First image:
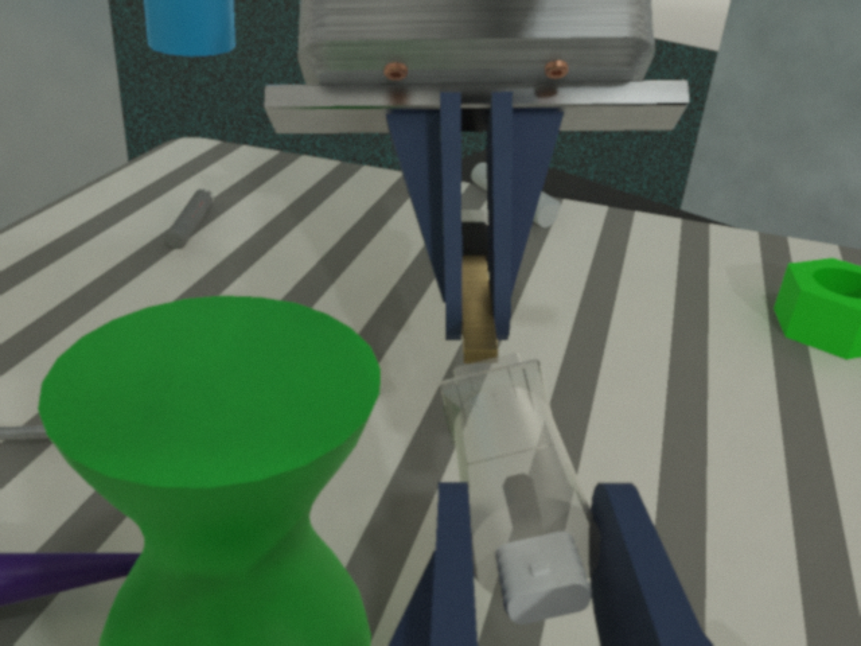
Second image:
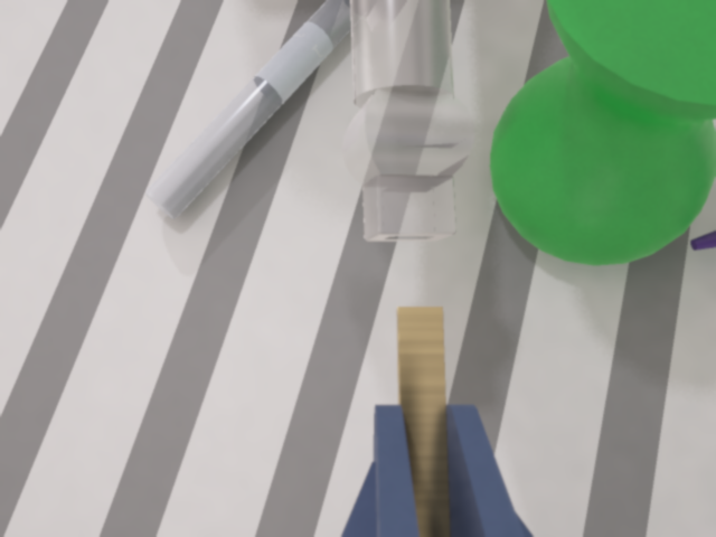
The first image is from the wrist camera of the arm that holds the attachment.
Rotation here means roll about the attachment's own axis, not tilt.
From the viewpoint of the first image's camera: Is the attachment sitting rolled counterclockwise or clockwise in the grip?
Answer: counterclockwise
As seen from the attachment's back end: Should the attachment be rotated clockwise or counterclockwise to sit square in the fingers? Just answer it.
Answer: clockwise
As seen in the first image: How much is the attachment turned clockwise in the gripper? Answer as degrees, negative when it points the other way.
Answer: -14
